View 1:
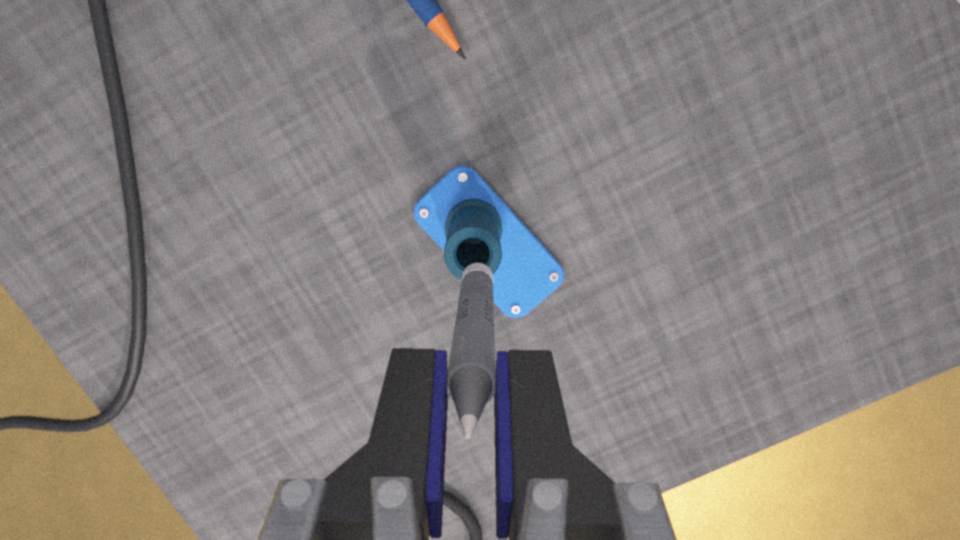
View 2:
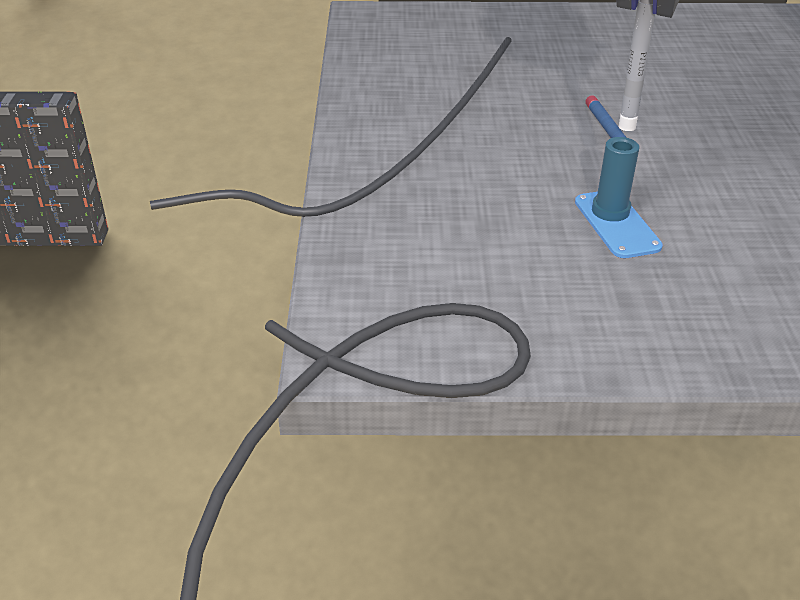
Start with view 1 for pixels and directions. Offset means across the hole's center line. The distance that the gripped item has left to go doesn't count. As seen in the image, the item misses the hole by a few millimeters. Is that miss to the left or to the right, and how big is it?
To the right, 2 mm
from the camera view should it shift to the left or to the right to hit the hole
to the left
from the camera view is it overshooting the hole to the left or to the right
to the right
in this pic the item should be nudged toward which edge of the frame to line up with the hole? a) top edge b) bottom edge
a
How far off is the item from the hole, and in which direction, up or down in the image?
4 mm down
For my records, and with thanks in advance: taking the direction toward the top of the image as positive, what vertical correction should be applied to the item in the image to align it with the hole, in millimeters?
+4 mm
